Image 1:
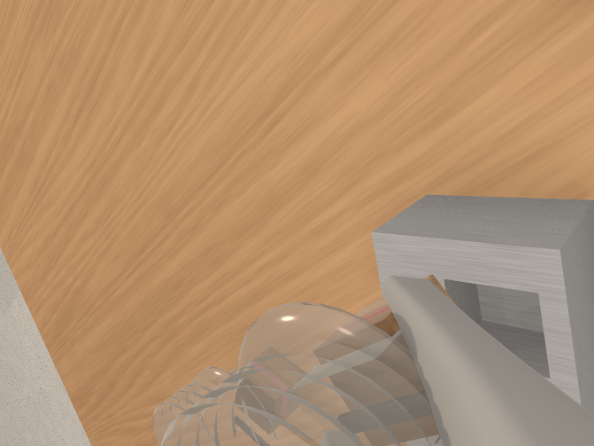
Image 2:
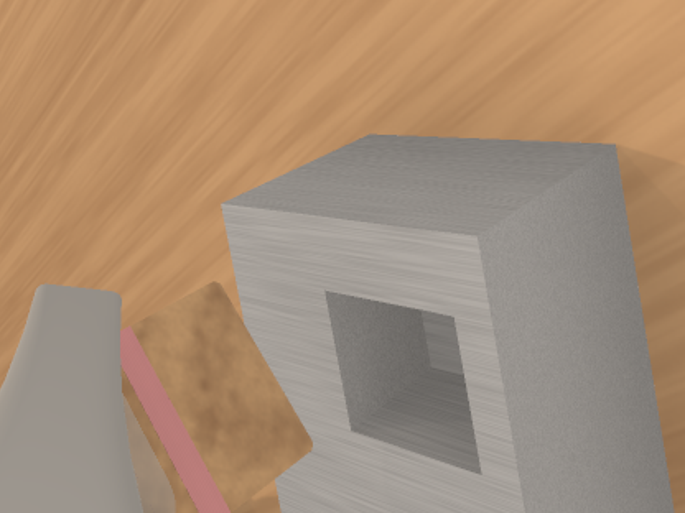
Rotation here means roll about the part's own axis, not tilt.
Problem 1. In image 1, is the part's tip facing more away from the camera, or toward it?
away
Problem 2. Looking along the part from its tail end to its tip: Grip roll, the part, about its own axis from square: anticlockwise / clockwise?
clockwise
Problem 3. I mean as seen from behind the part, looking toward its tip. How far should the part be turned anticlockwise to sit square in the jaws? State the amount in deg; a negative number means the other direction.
30.0
